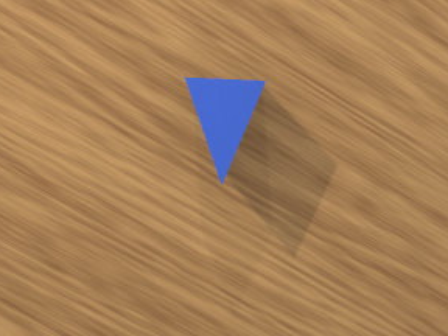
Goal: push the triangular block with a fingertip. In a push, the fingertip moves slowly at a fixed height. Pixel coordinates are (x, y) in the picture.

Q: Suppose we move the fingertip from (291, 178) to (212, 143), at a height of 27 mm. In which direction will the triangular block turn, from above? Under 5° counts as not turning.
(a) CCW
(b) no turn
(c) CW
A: c
